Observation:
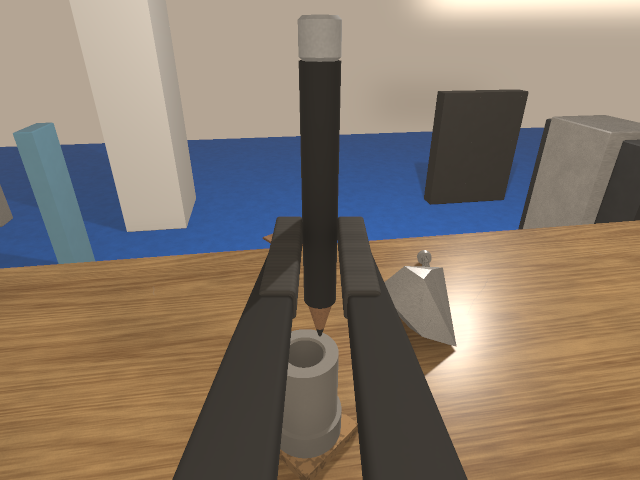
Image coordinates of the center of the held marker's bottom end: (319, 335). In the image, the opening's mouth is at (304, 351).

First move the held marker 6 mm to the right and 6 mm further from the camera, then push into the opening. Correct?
Not yet. That move goes the wrong way. Shift the held marker 6 mm to the left and 6 mm further from the camera. Then slide it straight in.
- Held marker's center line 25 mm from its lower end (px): (319, 281)
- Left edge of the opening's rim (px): (285, 352)
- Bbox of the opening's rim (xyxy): [285, 338, 323, 366]
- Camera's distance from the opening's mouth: 17.1 cm
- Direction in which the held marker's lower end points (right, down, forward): [0.00, 0.89, 0.46]
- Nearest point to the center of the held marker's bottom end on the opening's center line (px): (303, 325)
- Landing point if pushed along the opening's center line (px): (319, 362)
